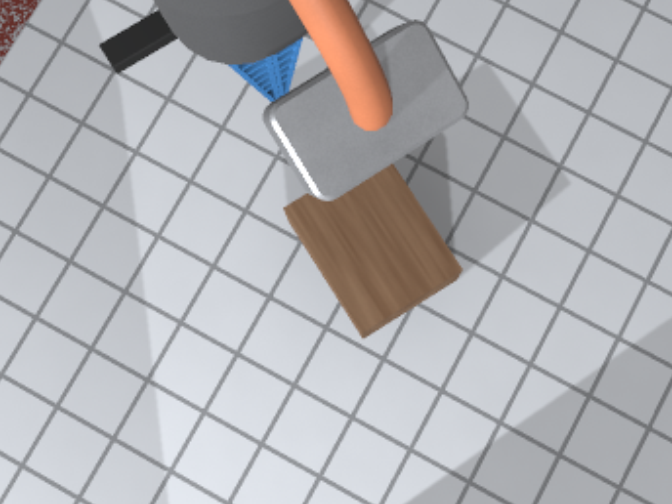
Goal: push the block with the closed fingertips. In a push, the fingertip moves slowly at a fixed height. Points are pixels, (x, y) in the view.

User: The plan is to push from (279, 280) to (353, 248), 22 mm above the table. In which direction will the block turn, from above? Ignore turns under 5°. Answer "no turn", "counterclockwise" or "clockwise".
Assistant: no turn

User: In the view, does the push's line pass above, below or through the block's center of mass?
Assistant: Through it

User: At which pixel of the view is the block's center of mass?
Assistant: (372, 245)

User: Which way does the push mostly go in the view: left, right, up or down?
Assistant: right
